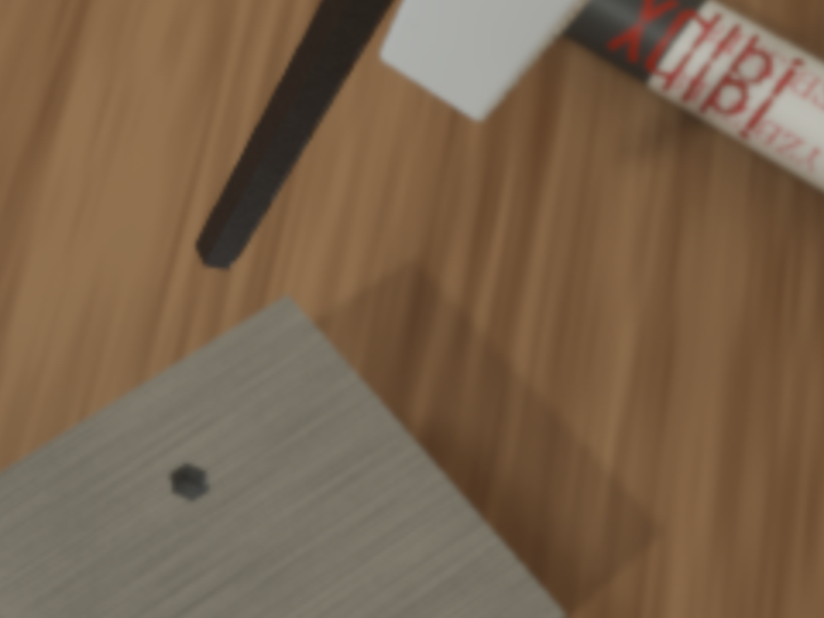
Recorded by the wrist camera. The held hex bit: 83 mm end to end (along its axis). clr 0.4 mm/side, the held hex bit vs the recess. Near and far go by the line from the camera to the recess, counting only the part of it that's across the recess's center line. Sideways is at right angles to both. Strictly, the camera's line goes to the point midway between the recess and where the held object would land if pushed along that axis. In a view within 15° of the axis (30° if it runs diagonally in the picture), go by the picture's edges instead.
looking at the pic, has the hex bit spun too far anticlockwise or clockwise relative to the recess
anticlockwise

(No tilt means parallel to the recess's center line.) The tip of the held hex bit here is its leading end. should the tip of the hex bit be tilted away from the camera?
no

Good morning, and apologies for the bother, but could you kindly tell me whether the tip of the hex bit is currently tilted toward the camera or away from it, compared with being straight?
Away

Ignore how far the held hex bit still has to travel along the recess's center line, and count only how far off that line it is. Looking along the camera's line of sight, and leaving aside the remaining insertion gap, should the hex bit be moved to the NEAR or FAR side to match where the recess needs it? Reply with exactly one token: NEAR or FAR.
FAR

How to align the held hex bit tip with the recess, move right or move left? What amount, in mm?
Right, 4.8 mm

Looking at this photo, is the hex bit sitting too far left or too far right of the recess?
It's sitting too far left.

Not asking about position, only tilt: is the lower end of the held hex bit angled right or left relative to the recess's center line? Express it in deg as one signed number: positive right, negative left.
-5

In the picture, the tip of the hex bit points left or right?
left
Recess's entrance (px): (189, 482)
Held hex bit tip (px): (217, 249)
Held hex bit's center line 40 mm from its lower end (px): (344, 23)
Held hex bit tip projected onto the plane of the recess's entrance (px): (131, 517)
